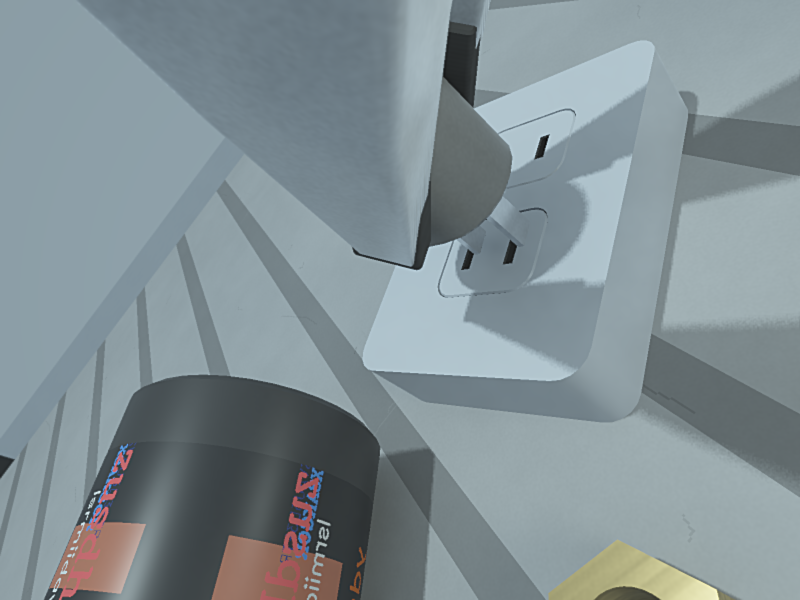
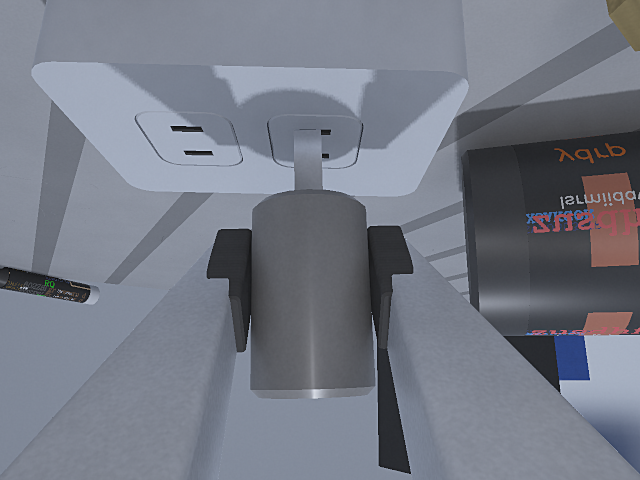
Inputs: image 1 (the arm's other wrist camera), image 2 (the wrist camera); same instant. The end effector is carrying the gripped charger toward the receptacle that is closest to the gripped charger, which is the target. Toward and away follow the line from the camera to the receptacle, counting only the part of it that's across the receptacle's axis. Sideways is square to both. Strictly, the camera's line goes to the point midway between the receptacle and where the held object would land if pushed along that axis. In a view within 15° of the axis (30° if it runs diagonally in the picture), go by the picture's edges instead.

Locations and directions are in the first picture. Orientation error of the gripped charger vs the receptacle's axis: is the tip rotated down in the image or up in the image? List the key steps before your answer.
Tip at [502, 239]
20 mm back along its center line: [446, 191]
If it were straight, that would be at [449, 187]
The difference has a component of 4.9 px down in the image
At about 4.84 px/mm, that's 4.9 / 4.84 = 1.0 mm
Its rear end leans asin(1.0 / 20) = 3° that way, so its tip points up in the image
=> up

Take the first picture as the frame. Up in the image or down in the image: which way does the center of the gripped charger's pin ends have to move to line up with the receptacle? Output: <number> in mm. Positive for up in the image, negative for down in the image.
-4.4

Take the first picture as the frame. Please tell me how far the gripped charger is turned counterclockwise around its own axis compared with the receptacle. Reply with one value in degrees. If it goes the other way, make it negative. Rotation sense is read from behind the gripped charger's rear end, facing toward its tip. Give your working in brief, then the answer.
Across its tip, its midline runs from [499, 251] to [505, 228]
Matched to the receptacle, that would run from [499, 251] to [505, 228]
So it's rolled about 0°
=> 0

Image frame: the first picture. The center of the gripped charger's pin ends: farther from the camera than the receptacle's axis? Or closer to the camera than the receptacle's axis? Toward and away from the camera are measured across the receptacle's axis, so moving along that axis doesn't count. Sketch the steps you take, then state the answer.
The first picture: tip at [502, 239], receptacle at [489, 253]
The second picture: tip at [307, 142], receptacle at [315, 144]
Let g be the gap along the axis, d the offset away from the first picture's camera, and s the offset downward in the first picture
s ≈ -4.4 mm
In the first picture it looks 0.0 mm out along the axis: 0.78 g + 0.63 d + 0.01 s = 0.0
In the second picture it looks -1.8 mm across the axis (right is positive): -0.64 d + 0.77 s = -1.8
Solving: g = 2.1 mm, d = -2.5 mm
=> closer

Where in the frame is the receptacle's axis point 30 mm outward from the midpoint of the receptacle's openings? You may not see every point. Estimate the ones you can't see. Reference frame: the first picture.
[407, 176]

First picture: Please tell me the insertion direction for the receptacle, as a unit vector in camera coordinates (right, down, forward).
[0.67, 0.48, 0.57]

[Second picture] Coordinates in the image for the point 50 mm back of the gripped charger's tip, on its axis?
[312, 352]

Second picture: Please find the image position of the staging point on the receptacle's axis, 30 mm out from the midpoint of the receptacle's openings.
[312, 258]

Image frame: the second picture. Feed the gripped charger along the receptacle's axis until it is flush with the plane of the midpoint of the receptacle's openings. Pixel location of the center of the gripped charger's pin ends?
[307, 135]

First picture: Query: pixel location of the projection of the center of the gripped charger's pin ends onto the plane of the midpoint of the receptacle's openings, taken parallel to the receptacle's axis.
[507, 244]
